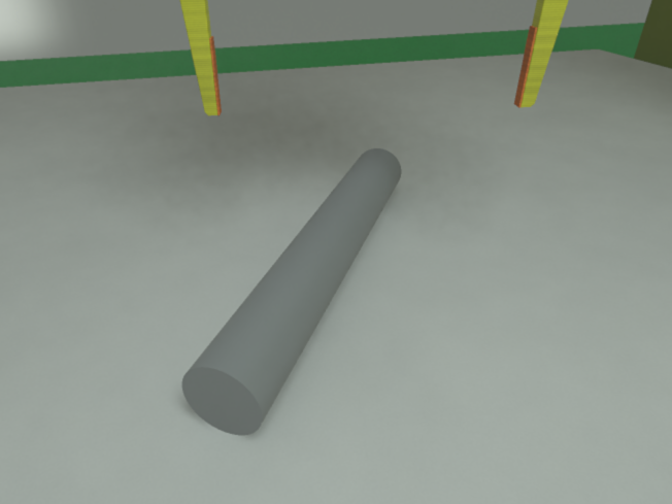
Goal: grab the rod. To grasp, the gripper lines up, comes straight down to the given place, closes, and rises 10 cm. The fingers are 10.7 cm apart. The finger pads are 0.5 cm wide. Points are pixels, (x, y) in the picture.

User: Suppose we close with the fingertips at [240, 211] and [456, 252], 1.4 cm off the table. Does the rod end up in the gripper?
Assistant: Yes
